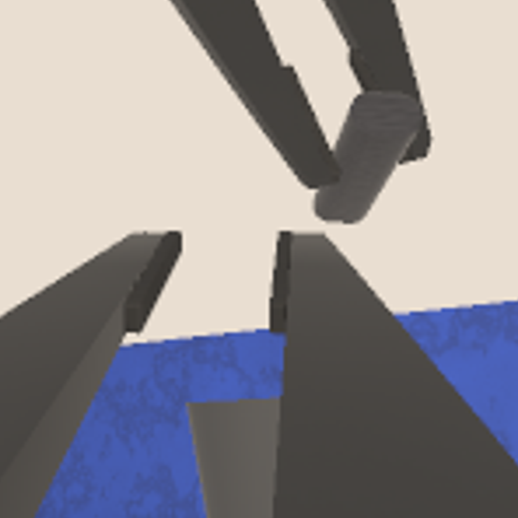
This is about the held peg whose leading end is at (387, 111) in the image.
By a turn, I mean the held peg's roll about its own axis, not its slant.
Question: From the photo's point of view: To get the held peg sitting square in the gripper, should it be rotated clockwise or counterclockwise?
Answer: counterclockwise
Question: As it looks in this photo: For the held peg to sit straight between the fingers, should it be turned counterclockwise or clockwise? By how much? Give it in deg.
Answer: counterclockwise, 19°
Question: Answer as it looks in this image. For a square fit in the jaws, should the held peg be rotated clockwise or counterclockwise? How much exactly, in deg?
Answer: counterclockwise, 19°
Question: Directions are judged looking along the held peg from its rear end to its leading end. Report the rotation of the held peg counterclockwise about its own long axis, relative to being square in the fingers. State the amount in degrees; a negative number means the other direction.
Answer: +19
